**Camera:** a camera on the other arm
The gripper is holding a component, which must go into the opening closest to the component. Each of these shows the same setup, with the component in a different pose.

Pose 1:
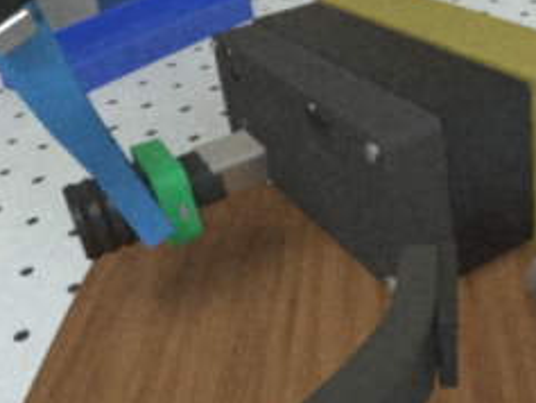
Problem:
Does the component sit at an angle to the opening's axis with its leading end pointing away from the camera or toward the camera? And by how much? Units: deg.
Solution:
0.0 degrees
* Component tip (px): (257, 156)
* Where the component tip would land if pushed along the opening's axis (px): (317, 134)

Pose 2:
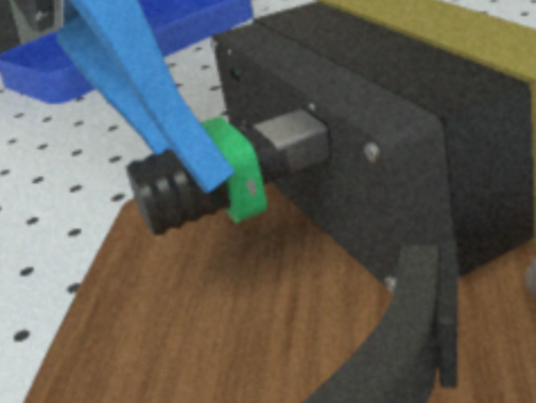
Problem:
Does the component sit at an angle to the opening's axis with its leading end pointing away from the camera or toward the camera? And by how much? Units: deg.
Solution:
0.0 degrees
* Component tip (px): (316, 134)
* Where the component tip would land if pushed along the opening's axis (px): (317, 134)

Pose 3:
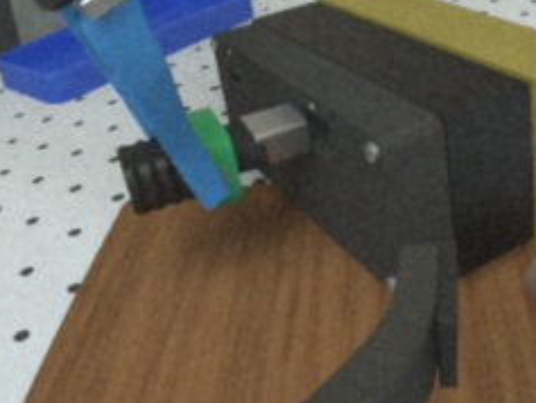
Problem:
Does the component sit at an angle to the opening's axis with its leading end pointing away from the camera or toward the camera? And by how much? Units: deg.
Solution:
5.3 degrees toward
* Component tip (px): (300, 128)
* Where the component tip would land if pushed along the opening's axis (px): (303, 127)

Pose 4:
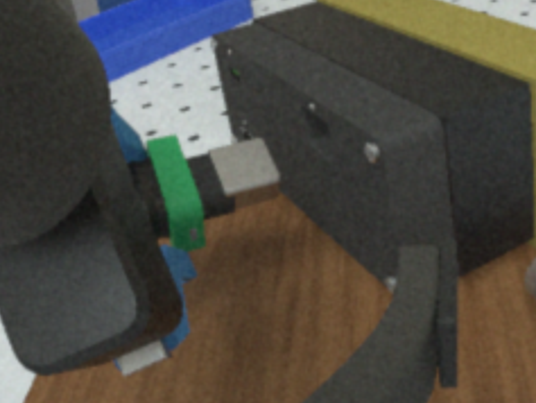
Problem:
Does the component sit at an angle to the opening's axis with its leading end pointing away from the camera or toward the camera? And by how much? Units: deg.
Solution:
2.2 degrees toward
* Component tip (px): (270, 170)
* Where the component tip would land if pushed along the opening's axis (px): (320, 151)

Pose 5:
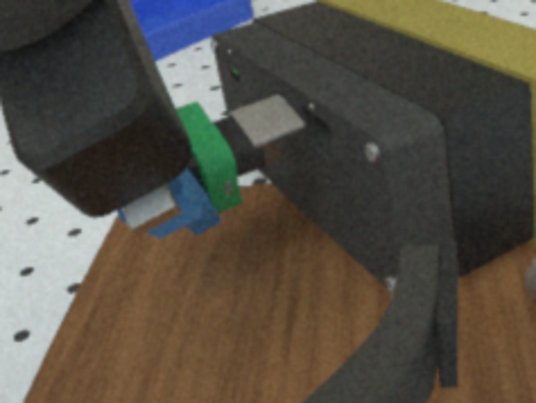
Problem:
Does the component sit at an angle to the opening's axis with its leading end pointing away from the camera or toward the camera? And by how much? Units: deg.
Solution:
0.5 degrees toward
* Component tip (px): (293, 123)
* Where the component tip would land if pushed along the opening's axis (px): (308, 118)

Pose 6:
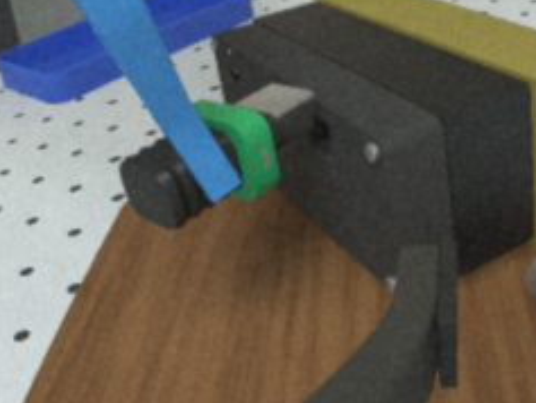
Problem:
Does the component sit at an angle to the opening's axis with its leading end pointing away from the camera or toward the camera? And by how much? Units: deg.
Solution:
20.0 degrees away
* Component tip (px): (295, 105)
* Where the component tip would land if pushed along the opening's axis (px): (308, 100)
